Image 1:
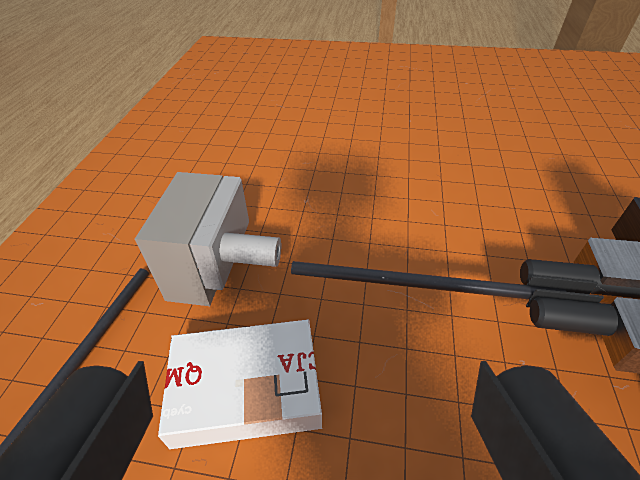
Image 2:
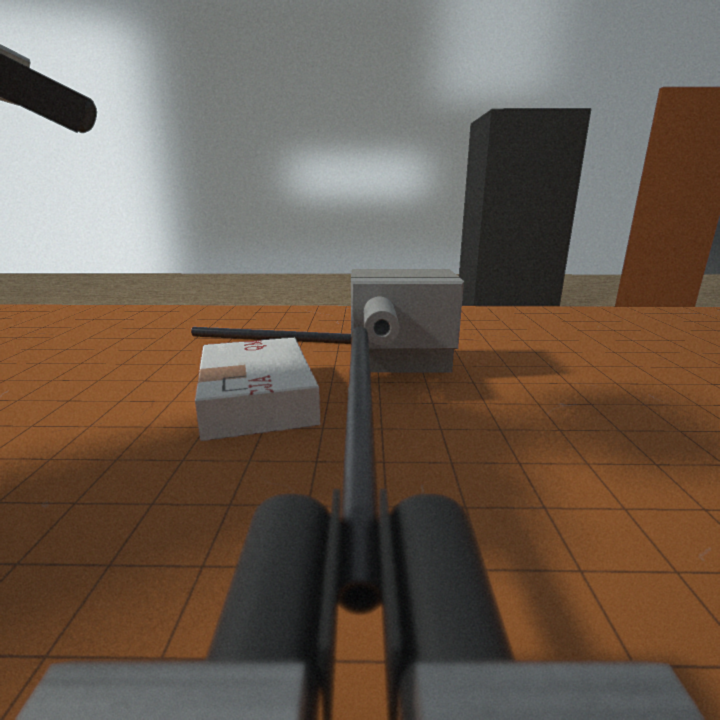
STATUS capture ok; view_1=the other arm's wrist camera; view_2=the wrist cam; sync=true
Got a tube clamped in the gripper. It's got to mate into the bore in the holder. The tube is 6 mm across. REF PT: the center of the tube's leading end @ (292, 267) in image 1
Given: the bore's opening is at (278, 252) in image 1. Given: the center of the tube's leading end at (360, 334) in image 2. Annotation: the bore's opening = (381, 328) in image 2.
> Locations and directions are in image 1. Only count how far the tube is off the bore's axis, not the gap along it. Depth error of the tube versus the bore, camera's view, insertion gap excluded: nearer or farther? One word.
nearer
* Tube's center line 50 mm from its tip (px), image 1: (405, 279)
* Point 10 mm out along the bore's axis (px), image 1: (299, 254)
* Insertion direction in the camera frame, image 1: [-0.99, -0.10, 0.12]
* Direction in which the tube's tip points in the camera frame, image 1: [-0.99, -0.10, 0.12]
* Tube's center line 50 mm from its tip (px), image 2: (360, 389)
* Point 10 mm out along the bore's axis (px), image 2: (383, 335)
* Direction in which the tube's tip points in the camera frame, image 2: [0.00, -0.35, 0.94]
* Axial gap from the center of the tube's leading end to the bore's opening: 8 mm
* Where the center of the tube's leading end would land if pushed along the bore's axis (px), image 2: (360, 327)
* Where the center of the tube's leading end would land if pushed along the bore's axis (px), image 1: (274, 265)
